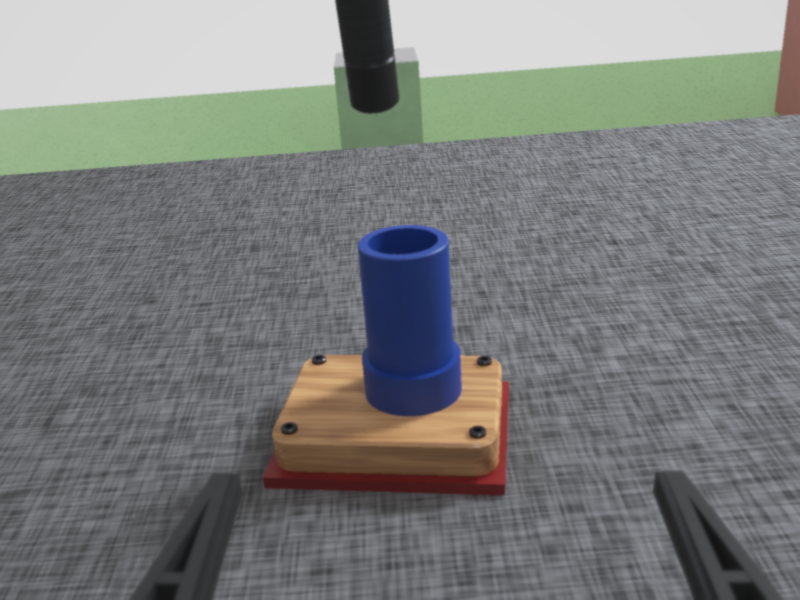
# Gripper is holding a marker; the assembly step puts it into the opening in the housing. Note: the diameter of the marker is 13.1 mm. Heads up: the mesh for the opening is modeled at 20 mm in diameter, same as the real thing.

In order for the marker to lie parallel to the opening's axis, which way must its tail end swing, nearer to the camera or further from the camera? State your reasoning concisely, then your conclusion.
Lower end at [375, 104]
20 mm back along its center line: [365, 30]
If it were straight, that would be at [369, 26]
The difference has a component of 2.4 px nearer to the camera
At about 0.59 px/mm, that's 2.4 / 0.59 = 4.1 mm
Its tail end leans asin(4.1 / 20) = 12° that way, so its lower end points further from the camera
=> Further
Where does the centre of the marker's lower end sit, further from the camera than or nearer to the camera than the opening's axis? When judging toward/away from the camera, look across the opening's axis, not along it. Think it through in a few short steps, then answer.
Lower end at [375, 104], opening at [402, 240]
Gap along the axis ≈ 38.7 mm
Pushed straight in, it lands at [386, 240]
Its miss has a component of 2.1 px further from the camera
Scale that way ≈ 1.3 px/mm
Offset = 2.1 / 1.3 = 1.6 mm
=> Further
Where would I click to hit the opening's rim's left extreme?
[367, 243]
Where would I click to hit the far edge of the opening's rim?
[401, 228]
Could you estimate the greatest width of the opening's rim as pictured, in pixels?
71 px
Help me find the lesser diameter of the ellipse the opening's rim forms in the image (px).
26 px
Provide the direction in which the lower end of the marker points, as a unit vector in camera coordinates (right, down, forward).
[0.10, 0.79, 0.61]
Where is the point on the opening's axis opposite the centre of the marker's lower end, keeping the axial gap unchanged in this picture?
[393, 104]
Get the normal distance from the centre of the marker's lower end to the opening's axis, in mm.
4.9 mm
